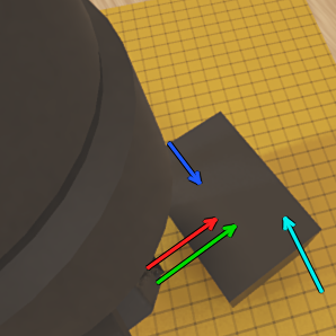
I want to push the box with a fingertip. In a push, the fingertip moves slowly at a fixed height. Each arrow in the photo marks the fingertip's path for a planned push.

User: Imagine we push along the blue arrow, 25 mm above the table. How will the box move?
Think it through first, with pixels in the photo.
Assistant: The push goes from (169, 143) to (199, 182).
In the photo, it goes mostly down.
The center of mass is at (227, 217).
The push's line passes through the center of mass.
Pushing down, through the center of mass, slides it with almost no turn.
Answer: It slides along with almost no turn.
